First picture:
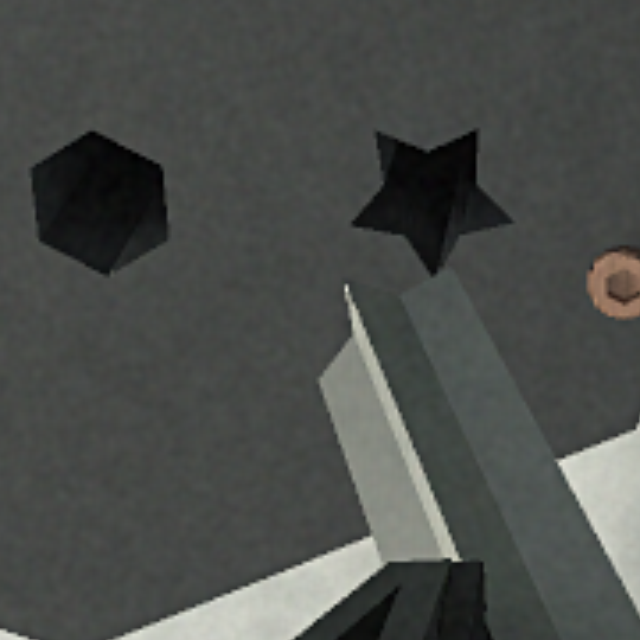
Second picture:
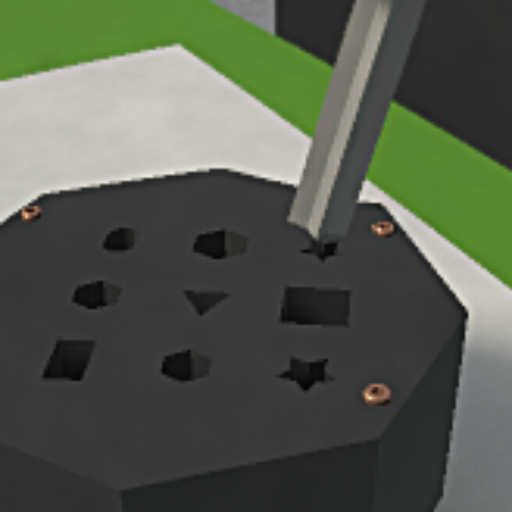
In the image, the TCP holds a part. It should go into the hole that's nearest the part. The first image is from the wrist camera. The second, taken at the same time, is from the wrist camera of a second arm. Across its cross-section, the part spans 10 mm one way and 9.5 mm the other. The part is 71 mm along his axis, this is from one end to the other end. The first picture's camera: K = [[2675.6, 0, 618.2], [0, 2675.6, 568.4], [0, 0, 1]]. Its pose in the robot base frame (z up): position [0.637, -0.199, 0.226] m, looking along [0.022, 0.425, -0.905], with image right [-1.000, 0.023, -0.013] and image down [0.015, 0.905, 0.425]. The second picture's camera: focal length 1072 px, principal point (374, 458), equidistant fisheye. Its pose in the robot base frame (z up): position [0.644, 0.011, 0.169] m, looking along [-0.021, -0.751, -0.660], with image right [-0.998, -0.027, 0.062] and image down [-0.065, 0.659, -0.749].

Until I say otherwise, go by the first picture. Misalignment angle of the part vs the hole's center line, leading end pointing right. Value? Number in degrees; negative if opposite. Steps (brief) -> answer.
Leading end at (401, 339)
30 mm back along its center line: (493, 544)
If it were straight, that would be at (346, 560)
The difference has a component of 138.6 px right
At about 21.21 px/mm, that's 138.6 / 21.21 = 6.5 mm
Its back end leans asin(6.5 / 30) = 13° that way, so its leading end points left
Answer: -13
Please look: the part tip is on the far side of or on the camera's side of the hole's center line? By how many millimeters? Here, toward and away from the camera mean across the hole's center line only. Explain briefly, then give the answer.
The first picture: leading end at (401, 339), hole at (430, 198)
The second picture: leading end at (316, 227), hole at (307, 373)
Let g be the gap along the axis, d the offset away from the first picture's camera, and s the offset to the right in the first picture
s ≈ 0.4 mm
In the first picture it looks 8.2 mm out along the axis: 0.31 g + 0.95 d = 8.2
In the second picture it looks 24.6 mm out along the axis: 0.8 g - 0.56 d - 0.21 s = 24.6
Solving: g = 30.0 mm, d = -1.2 mm
Answer: camera's side, 1.2 mm
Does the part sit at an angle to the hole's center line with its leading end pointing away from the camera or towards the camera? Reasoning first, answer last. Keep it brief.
Leading end at (401, 339)
30 mm back along its center line: (493, 544)
If it were straight, that would be at (346, 560)
The difference has a component of 44.0 px towards the camera
At about 19.14 px/mm, that's 44.0 / 19.14 = 2.3 mm
Its back end leans asin(2.3 / 30) = 4° that way, so its leading end points away from the camera
Answer: away
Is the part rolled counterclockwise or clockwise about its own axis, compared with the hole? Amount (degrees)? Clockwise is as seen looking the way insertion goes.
counterclockwise, 1°
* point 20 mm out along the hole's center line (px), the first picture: (405, 296)
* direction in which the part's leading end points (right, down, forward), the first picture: [-0.22, -0.40, 0.89]
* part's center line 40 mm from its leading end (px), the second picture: (387, 8)
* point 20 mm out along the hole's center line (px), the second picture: (310, 280)
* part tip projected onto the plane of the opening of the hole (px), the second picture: (311, 370)
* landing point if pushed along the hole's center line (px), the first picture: (440, 184)
